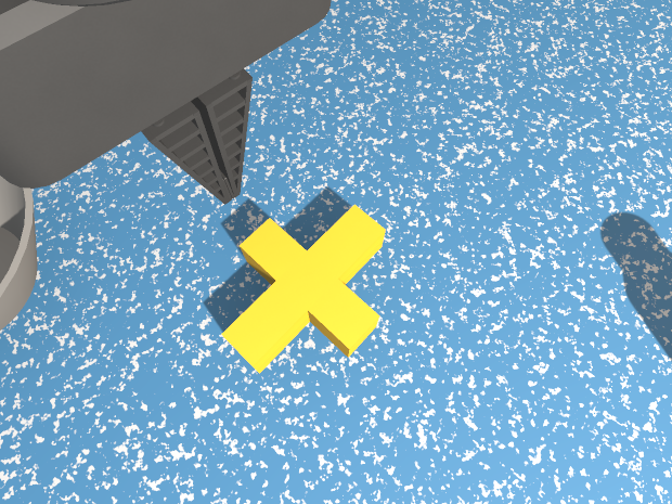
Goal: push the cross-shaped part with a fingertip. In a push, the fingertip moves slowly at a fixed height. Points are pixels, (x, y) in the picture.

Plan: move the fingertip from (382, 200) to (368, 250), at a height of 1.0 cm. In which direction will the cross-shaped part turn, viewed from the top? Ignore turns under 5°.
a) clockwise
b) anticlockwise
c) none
a
